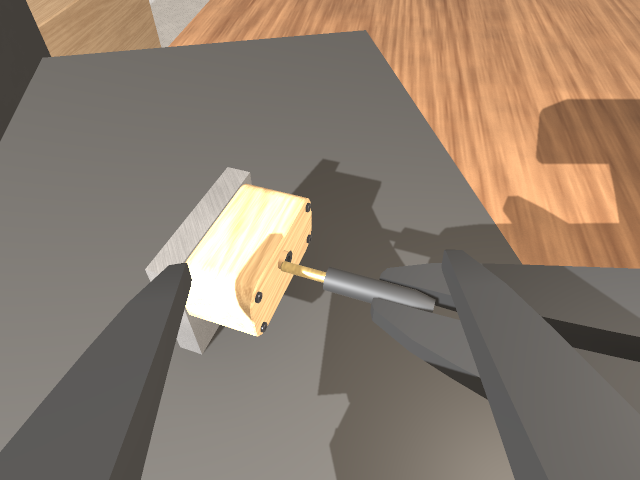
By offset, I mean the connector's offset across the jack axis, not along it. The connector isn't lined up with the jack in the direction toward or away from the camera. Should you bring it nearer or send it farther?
Farther

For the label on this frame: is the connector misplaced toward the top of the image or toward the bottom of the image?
Bottom
